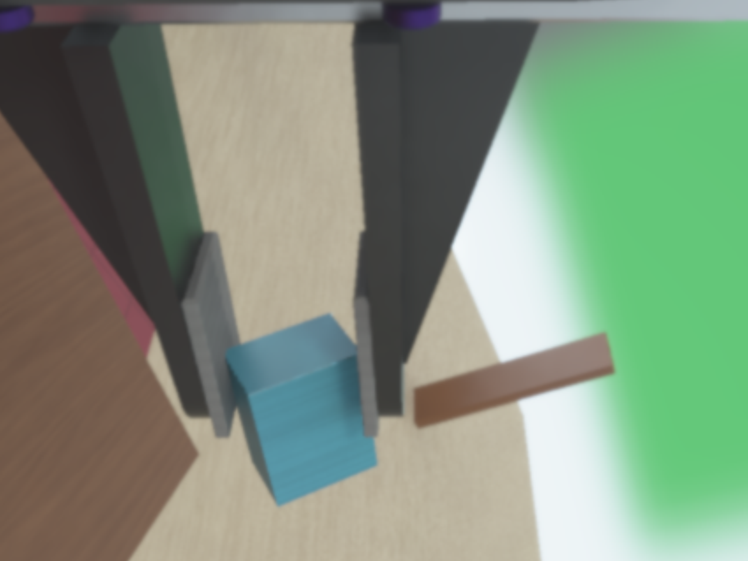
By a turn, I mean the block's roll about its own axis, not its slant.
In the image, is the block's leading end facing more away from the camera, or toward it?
away
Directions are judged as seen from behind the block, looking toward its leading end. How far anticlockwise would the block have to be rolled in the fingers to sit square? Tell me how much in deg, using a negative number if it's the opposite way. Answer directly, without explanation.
-28.2
